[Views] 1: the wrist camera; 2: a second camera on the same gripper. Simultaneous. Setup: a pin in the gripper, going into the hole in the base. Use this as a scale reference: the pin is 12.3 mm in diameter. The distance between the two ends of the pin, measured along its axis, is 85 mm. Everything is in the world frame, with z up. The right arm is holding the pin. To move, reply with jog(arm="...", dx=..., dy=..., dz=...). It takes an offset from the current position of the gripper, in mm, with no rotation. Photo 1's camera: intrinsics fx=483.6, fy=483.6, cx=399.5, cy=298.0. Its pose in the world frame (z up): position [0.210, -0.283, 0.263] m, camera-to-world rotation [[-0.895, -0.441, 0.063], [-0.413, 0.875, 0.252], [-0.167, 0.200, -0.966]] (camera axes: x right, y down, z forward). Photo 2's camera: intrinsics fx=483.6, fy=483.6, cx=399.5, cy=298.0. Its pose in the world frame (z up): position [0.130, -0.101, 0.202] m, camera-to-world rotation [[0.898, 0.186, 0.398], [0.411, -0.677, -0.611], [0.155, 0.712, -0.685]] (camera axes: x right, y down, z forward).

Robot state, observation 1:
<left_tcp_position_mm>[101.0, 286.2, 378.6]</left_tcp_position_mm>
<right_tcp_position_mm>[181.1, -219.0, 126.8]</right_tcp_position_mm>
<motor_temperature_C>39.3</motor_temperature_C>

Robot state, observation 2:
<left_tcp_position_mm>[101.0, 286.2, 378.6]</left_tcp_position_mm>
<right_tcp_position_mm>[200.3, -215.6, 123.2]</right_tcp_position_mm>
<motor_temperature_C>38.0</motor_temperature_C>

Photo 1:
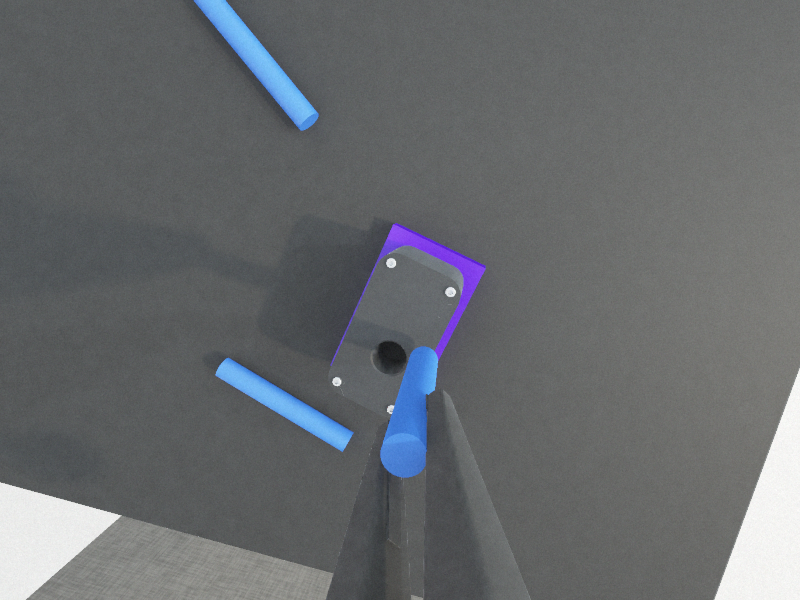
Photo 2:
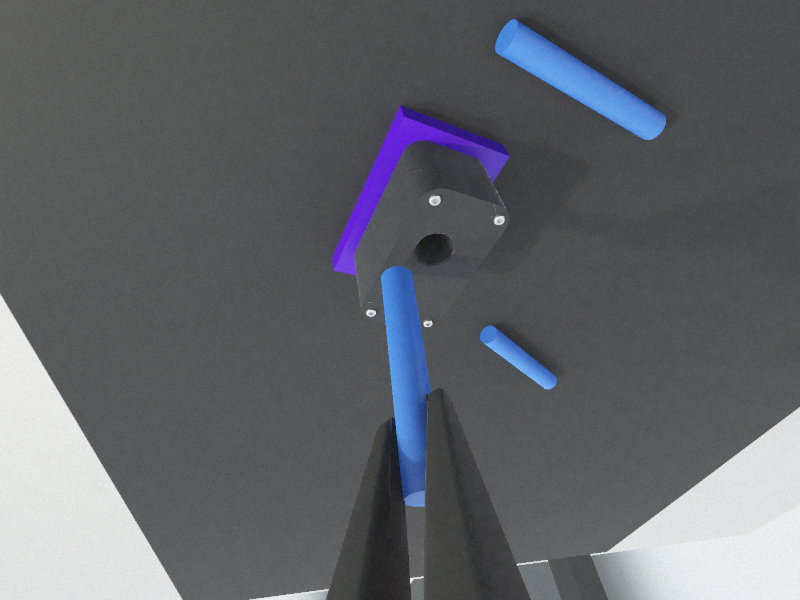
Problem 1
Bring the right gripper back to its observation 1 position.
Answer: jog(arm="right", dx=-19.2, dy=-3.4, dz=3.6)
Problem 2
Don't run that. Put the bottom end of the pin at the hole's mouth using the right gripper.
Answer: jog(arm="right", dx=14.0, dy=10.2, dz=-9.6)
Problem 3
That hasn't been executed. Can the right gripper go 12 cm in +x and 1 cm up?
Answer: jog(arm="right", dx=120.0, dy=0.0, dz=10.0)
